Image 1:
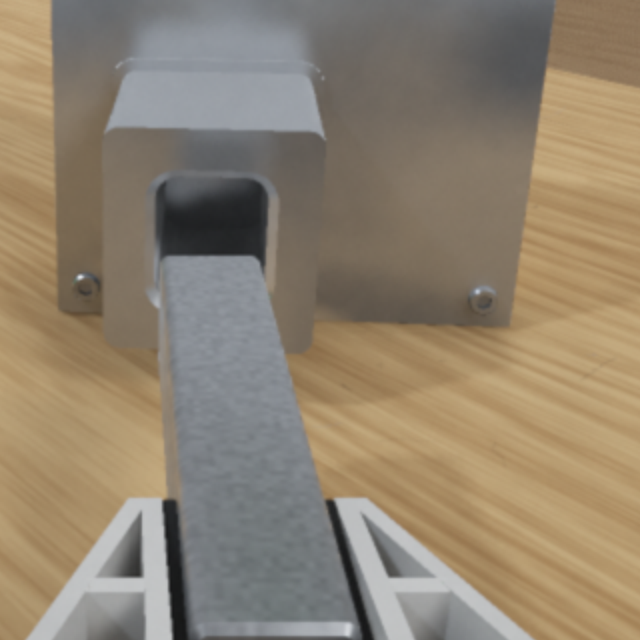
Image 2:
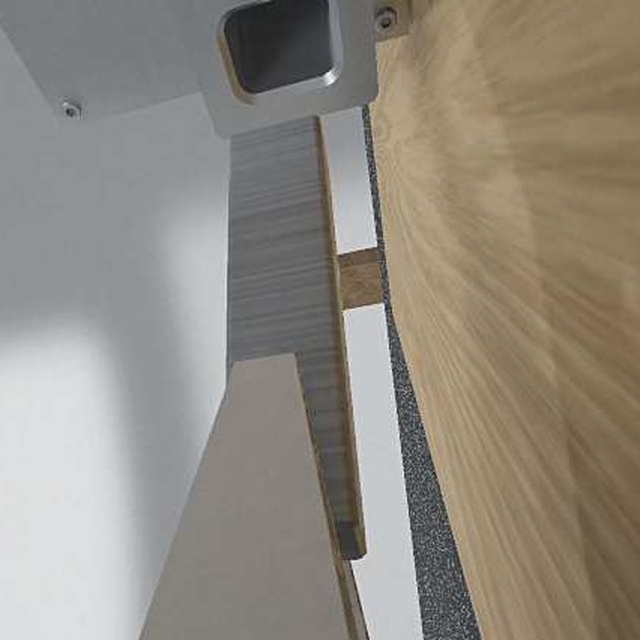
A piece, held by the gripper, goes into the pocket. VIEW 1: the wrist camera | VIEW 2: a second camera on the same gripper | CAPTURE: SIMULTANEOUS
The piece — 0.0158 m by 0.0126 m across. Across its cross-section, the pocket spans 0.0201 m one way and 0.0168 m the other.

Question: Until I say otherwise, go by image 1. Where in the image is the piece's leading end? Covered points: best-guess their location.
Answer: (207, 311)

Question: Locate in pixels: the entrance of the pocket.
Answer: (210, 244)

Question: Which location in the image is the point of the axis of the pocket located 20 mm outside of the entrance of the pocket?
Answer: (207, 298)

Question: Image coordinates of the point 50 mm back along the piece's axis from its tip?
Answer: (243, 536)

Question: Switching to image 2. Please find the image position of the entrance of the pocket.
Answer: (281, 50)

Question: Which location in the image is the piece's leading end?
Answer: (280, 155)

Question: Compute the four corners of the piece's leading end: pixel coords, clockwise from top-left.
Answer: (232, 136), (315, 115), (325, 172), (248, 190)

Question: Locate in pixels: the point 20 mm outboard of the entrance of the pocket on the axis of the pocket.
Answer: (286, 122)

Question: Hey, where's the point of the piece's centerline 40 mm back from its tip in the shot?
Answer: (288, 334)

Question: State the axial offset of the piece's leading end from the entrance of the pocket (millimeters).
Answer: 28 mm

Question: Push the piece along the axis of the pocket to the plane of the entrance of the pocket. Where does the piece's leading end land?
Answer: (273, 51)

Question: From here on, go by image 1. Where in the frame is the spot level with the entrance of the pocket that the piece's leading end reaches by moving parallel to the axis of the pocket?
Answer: (211, 234)

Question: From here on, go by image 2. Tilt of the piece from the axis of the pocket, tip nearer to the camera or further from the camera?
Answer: further

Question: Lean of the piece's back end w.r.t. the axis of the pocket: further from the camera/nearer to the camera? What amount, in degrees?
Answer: nearer, 5°

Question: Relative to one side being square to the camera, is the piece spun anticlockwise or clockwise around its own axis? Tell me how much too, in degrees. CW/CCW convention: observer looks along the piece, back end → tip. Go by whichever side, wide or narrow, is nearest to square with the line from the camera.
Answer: anticlockwise, 10°
